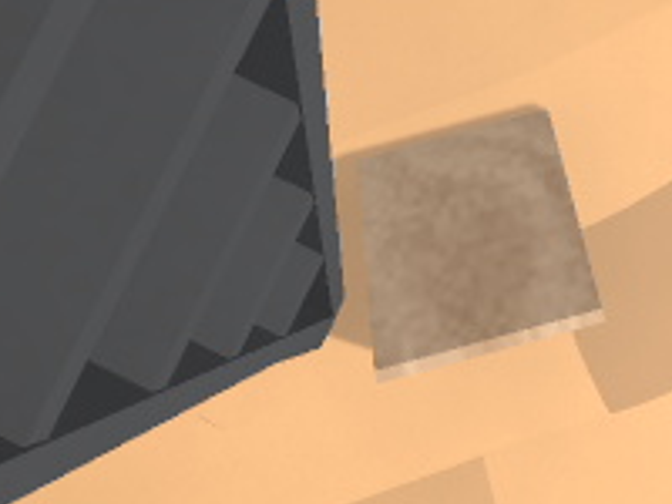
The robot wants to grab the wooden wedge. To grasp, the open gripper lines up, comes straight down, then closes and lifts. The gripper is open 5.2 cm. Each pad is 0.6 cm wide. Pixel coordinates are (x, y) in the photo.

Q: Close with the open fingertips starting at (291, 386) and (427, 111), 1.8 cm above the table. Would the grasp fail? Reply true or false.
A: true
